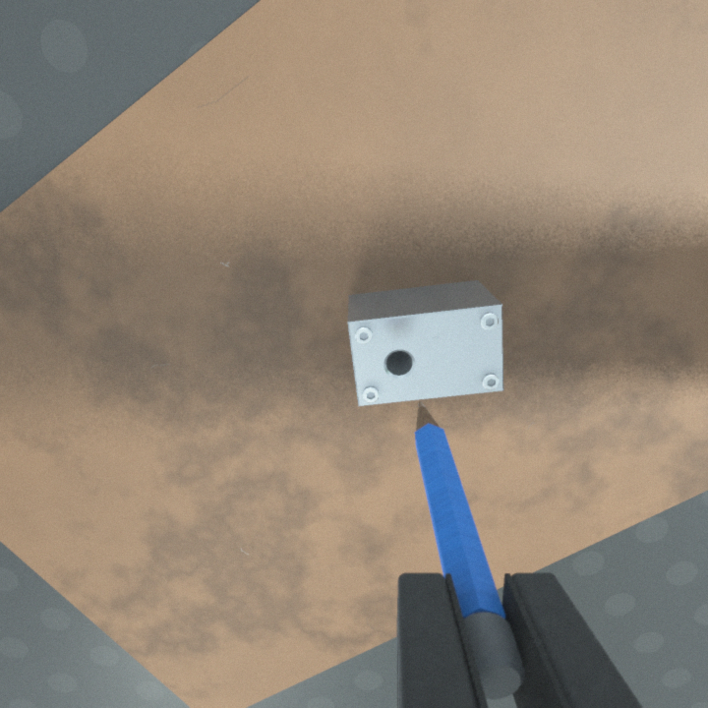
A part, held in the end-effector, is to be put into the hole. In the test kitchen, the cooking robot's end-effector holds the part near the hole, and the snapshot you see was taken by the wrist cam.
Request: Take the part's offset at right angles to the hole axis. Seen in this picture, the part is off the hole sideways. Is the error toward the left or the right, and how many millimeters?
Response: Toward the right, 3.9 mm
